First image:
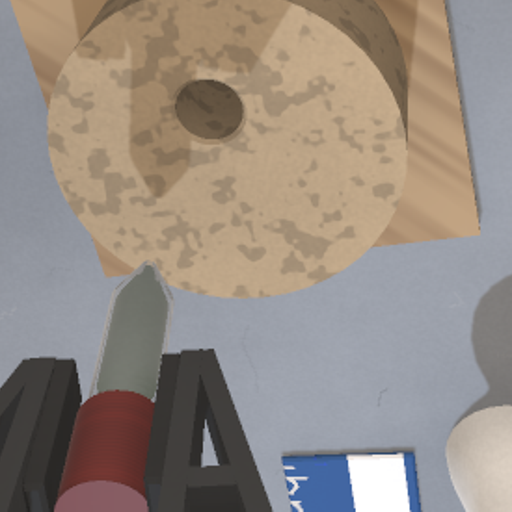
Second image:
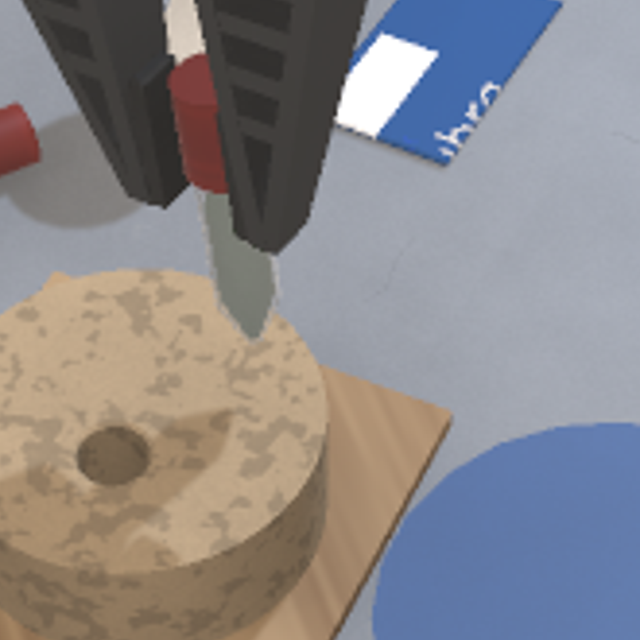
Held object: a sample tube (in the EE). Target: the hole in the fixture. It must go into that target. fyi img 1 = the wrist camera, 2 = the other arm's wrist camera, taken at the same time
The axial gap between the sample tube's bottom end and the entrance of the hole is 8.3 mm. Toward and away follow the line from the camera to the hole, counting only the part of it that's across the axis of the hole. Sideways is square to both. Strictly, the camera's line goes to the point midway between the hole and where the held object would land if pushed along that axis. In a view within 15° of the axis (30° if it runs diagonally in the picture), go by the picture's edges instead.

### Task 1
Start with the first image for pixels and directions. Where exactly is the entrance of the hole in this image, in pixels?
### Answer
(208, 111)

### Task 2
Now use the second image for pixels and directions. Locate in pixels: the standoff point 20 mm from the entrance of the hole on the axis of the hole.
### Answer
(97, 349)

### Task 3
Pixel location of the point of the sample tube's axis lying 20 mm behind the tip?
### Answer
(235, 219)

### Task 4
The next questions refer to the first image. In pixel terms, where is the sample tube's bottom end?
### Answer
(148, 266)

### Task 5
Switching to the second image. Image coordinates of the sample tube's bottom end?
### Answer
(254, 338)

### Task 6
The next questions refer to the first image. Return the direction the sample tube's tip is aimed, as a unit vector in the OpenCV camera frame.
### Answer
[-0.05, -0.44, 0.90]

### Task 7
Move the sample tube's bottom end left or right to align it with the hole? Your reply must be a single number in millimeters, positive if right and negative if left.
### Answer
0

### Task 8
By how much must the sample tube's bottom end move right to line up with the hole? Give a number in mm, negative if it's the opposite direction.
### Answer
0

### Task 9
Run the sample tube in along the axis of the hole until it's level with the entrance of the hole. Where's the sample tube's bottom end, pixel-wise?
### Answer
(162, 230)

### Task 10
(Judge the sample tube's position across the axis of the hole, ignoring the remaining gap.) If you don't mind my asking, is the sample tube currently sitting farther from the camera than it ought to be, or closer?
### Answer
farther

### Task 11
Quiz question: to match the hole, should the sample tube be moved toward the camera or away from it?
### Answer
Toward it

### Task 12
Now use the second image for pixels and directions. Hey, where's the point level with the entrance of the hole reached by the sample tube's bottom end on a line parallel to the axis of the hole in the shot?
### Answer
(256, 381)

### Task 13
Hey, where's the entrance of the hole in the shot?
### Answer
(112, 452)

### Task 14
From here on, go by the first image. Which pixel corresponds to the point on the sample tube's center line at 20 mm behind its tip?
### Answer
(129, 370)

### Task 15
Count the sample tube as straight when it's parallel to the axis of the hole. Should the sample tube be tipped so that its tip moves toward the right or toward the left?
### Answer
Its tip should move toward the right.

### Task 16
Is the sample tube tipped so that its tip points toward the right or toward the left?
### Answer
Its tip points toward the left.

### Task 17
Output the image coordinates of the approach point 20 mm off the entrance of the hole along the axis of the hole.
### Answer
(178, 193)

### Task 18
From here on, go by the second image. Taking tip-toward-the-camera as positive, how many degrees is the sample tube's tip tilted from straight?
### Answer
5 degrees

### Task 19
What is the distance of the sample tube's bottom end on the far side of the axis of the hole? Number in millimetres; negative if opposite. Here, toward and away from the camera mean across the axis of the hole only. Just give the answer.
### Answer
10
